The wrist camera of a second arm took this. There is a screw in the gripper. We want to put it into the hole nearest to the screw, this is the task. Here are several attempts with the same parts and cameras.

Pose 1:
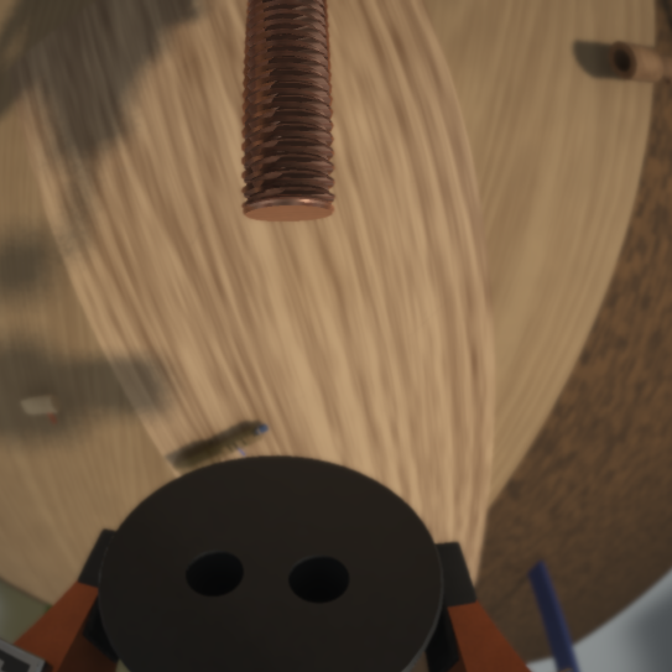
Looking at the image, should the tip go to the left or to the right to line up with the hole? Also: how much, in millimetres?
3.9 mm right

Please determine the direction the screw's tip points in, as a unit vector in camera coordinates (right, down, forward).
[0.02, 0.97, 0.25]

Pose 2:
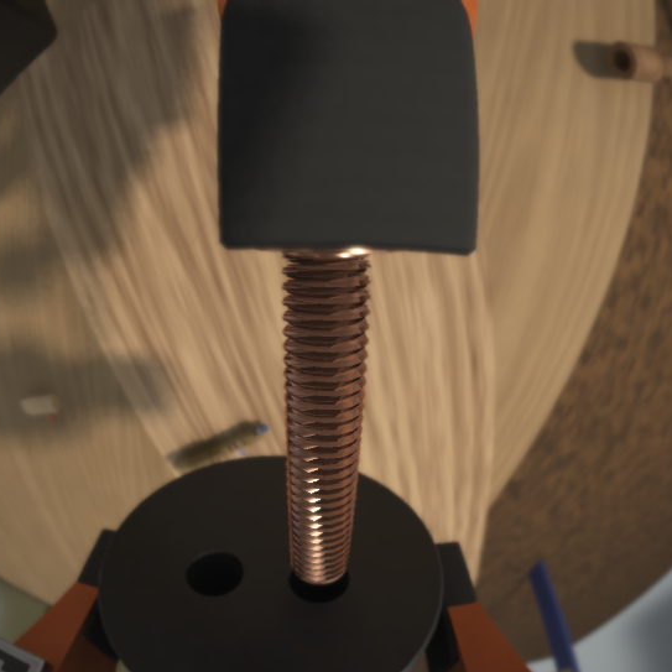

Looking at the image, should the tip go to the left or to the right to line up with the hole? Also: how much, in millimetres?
0.0 mm

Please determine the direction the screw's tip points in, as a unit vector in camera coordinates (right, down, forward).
[0.00, 0.92, 0.40]
